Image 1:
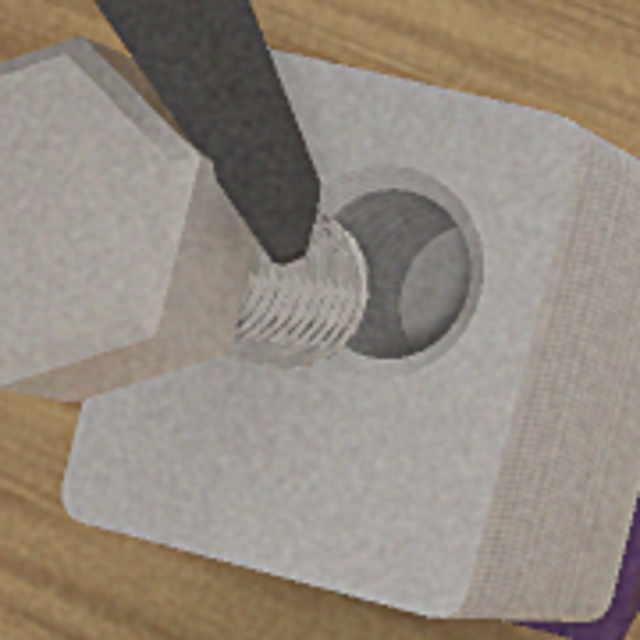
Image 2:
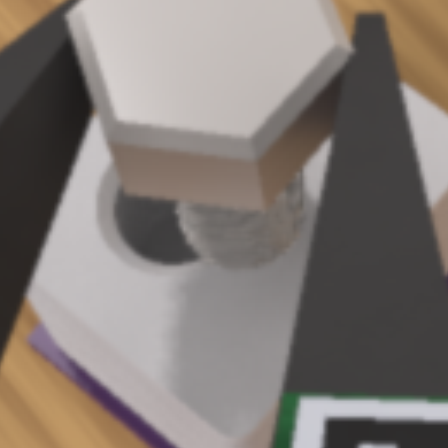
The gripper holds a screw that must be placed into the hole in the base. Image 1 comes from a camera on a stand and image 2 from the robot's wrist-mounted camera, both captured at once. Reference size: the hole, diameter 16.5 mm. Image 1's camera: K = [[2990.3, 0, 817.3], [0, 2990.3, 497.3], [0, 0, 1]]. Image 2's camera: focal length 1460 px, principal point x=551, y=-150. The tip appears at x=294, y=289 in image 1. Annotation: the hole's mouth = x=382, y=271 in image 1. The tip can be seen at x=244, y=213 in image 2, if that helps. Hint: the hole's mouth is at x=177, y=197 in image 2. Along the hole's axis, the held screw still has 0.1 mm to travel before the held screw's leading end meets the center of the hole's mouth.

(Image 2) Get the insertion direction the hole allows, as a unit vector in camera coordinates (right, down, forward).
[-0.11, 0.55, 0.83]
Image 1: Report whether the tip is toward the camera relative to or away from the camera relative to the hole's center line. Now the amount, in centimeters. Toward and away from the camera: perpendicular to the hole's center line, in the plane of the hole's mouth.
Away, 0.80 cm
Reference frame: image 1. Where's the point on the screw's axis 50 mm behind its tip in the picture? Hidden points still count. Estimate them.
x=49, y=215
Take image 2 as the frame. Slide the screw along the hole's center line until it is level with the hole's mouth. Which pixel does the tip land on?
x=244, y=213
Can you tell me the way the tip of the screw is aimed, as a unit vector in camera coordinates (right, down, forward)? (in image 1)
[0.22, 0.05, 0.97]
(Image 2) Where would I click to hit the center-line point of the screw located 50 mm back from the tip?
x=212, y=43
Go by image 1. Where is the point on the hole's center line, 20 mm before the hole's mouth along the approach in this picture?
x=300, y=244
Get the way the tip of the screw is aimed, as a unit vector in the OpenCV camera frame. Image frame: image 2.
[-0.11, 0.55, 0.83]
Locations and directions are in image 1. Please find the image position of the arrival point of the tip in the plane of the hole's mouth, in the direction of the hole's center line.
x=295, y=289
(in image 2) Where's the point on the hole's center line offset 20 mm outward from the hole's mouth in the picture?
x=160, y=138
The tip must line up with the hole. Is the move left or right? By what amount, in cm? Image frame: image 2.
Left, 0.77 cm
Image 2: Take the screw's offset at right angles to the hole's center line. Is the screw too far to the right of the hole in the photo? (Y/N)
Y
